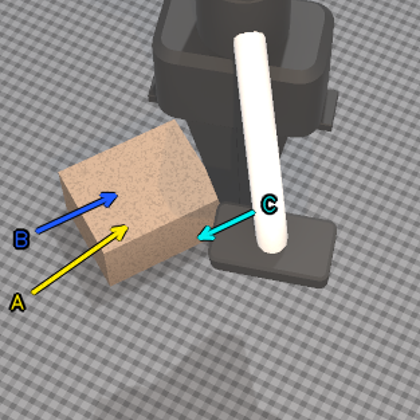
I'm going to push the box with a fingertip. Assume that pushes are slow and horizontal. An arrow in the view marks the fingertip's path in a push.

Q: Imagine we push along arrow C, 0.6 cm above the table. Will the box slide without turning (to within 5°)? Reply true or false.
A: false
